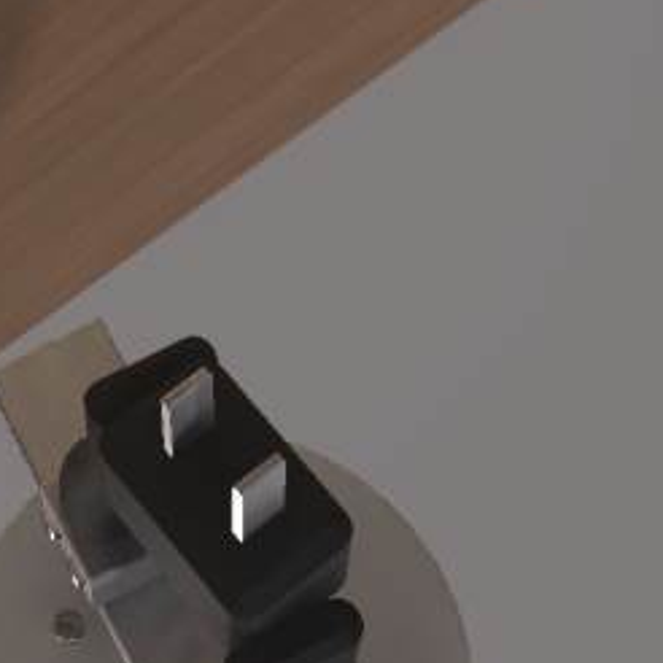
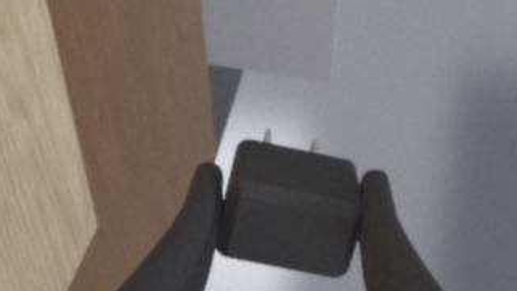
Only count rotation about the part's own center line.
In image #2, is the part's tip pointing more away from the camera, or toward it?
Away
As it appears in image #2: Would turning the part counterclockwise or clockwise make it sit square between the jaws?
Counterclockwise
